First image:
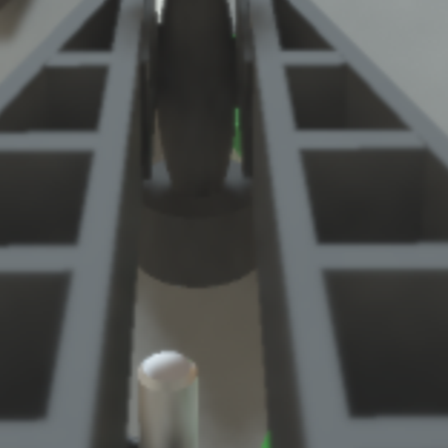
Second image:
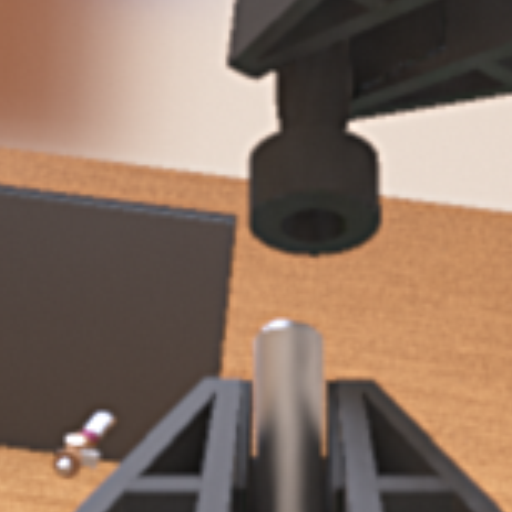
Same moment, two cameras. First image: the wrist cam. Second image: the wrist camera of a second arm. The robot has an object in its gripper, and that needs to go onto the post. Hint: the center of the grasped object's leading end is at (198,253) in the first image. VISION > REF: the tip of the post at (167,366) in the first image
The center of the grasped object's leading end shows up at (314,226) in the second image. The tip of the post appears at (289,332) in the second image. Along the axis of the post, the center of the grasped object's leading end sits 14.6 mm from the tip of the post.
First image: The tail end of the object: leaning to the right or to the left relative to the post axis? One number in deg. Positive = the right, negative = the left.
0
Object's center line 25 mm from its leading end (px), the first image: (196,51)
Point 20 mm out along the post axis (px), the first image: (164,212)
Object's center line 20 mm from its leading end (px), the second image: (312,82)
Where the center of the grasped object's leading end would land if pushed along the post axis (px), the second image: (315,343)
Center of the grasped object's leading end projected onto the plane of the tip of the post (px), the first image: (200,364)
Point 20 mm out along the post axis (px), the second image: (289,172)
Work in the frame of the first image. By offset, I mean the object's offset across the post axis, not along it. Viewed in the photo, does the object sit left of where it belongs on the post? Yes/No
No
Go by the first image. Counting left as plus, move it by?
3.9 mm
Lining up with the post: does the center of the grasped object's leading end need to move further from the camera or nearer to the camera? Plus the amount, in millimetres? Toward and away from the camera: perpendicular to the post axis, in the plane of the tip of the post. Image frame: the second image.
Nearer, 2.8 mm
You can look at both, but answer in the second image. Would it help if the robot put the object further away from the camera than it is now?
No
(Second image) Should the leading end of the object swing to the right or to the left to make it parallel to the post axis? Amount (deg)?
0°
